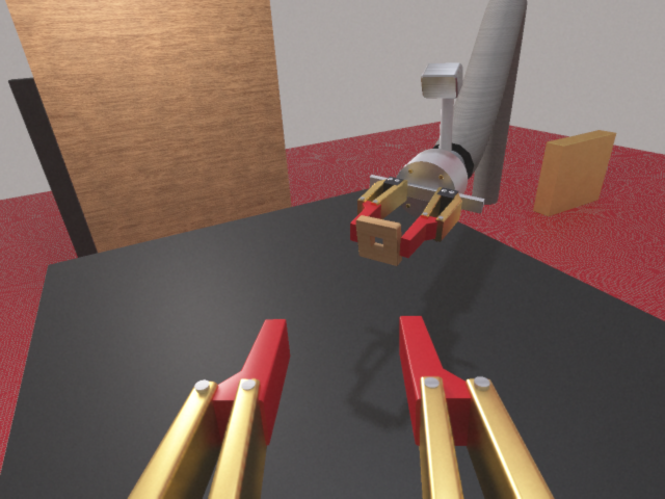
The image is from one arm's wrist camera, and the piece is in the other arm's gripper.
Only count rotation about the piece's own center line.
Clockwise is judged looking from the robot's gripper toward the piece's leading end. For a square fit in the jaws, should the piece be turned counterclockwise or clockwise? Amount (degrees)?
4° counterclockwise

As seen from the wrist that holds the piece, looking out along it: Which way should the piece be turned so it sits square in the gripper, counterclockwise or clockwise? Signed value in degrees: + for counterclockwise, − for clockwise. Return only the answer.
4

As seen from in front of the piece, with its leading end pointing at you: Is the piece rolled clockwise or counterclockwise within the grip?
Counterclockwise
